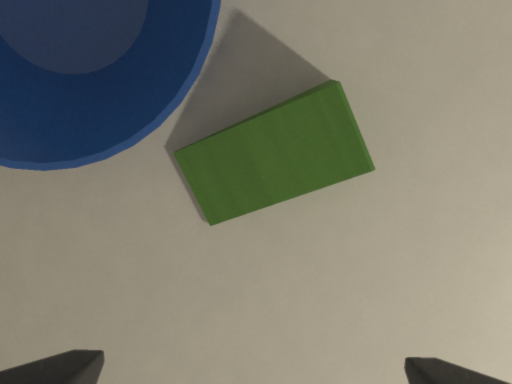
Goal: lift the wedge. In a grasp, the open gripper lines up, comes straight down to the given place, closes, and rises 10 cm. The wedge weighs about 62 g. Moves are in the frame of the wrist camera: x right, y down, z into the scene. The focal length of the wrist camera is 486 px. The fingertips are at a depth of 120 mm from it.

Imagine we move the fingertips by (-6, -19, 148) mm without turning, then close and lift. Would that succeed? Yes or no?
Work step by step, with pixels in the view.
Open fingertips: (176, 230) and (311, 233)
Their height above the table: 6 mm
Way in: clear.
Between the pads: nothing. They close 3 mm short of it.
Answer: No

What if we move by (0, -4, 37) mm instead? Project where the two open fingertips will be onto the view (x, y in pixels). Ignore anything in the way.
(139, 304) and (369, 309)

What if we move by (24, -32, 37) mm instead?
(215, 219) and (445, 224)

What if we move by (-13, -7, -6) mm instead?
(41, 334) and (358, 342)

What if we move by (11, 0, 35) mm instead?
(174, 319) and (406, 324)

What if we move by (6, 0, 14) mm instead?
(143, 338) and (411, 344)

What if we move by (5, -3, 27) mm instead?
(148, 317) and (393, 322)
